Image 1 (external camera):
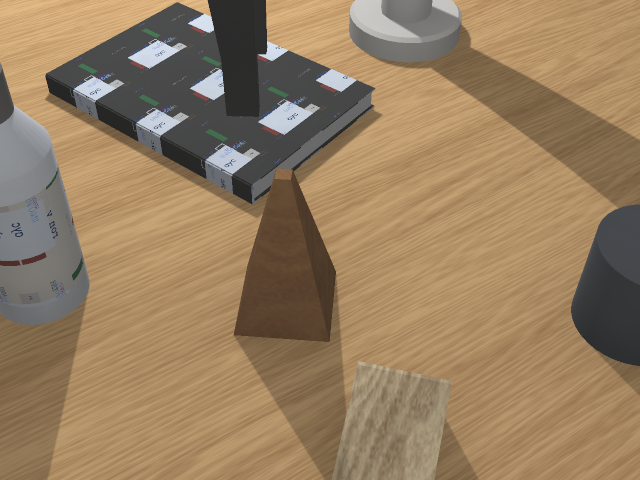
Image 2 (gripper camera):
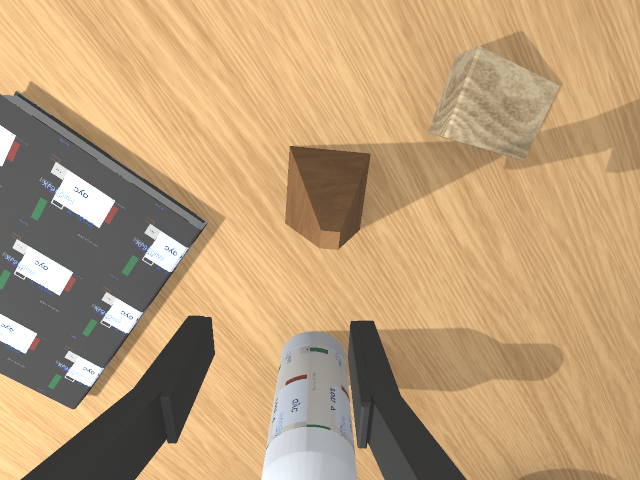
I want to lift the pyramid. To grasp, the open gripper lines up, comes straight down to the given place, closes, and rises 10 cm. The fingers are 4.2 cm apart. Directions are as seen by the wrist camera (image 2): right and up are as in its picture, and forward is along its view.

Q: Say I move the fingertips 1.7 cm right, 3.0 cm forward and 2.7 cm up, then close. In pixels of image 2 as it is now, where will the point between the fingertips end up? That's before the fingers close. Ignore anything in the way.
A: (331, 249)

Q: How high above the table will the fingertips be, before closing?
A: 9.9 cm

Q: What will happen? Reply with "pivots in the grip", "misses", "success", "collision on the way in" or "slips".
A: misses

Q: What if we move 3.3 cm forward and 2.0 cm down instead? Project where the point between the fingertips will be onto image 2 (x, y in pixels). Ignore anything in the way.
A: (290, 364)

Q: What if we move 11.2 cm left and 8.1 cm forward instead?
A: (94, 295)

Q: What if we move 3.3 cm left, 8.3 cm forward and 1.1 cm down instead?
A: (238, 314)
